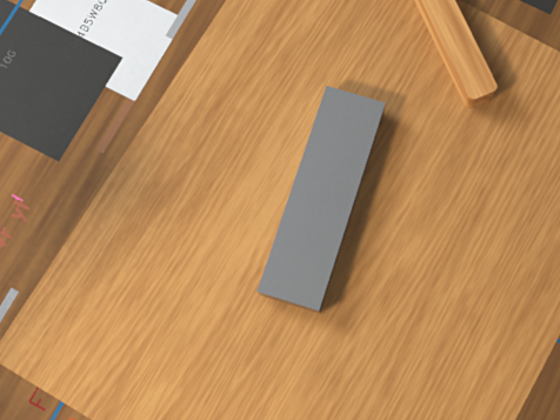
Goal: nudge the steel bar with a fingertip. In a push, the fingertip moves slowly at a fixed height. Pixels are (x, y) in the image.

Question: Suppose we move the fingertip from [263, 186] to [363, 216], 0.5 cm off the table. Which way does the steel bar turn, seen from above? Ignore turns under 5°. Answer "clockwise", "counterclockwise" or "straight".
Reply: counterclockwise
